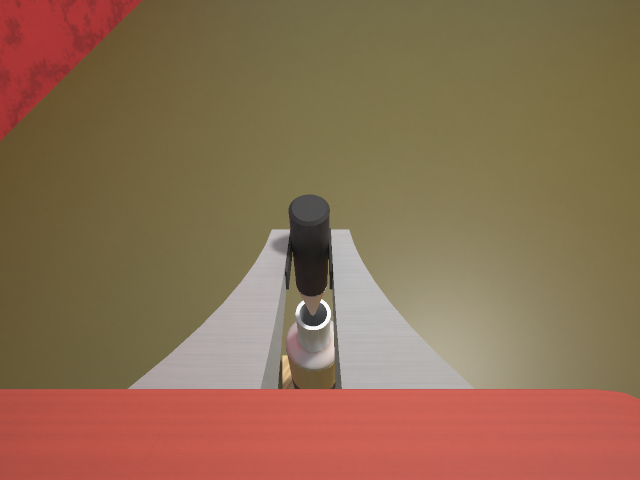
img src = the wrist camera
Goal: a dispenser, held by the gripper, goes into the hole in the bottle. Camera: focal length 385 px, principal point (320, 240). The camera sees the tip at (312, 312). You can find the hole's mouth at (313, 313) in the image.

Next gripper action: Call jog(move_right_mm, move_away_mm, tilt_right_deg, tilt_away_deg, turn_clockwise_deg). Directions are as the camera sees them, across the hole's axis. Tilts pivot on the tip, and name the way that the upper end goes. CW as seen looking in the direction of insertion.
jog(0.2, -0.1, 0, 0, 0)
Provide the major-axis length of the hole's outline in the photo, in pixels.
28 px
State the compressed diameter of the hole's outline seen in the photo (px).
25 px
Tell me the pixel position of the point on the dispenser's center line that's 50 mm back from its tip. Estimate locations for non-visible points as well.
(310, 250)
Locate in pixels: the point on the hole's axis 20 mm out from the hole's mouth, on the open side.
(312, 292)
